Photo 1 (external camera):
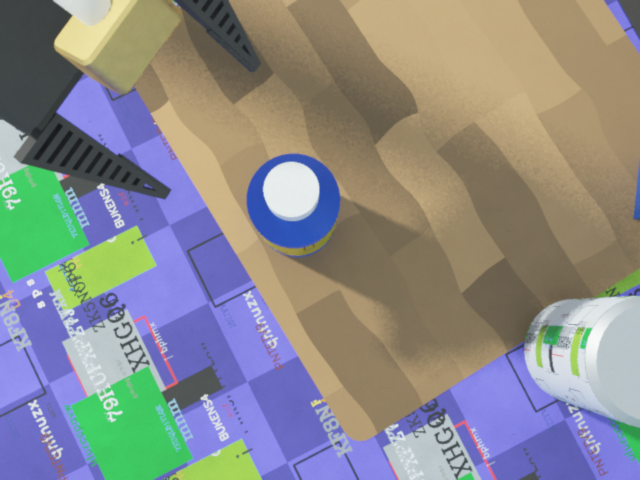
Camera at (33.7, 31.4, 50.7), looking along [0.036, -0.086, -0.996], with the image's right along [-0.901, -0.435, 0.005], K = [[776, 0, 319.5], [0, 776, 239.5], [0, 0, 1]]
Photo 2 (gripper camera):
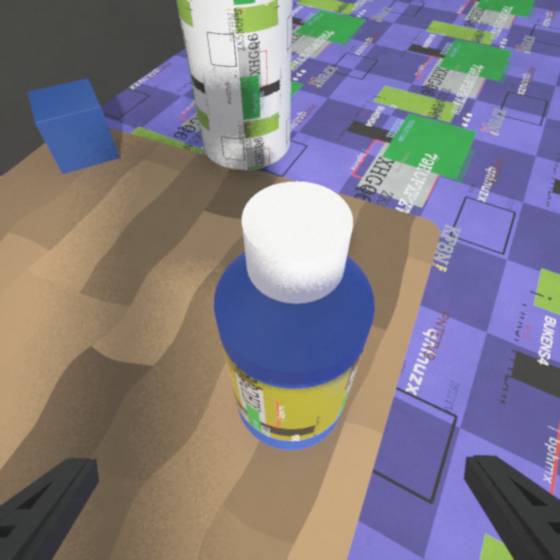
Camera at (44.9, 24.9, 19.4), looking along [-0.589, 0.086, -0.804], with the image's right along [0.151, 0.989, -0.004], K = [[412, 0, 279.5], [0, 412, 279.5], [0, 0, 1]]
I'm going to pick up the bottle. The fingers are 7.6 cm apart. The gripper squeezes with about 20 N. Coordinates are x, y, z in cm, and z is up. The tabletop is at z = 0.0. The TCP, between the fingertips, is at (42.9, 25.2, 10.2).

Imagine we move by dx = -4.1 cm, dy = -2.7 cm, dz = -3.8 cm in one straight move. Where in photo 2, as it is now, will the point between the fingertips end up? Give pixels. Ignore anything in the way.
(184, 378)

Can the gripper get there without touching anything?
No.

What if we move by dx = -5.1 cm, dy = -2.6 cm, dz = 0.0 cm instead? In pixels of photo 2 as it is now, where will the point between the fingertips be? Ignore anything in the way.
(160, 285)

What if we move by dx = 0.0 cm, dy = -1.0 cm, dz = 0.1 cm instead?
(235, 474)

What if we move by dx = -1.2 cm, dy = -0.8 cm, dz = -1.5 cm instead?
(244, 438)

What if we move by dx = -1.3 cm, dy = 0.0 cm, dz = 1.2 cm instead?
(271, 387)

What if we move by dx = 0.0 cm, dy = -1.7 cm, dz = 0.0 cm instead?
(198, 481)

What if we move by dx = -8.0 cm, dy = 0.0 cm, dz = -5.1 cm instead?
(252, 294)
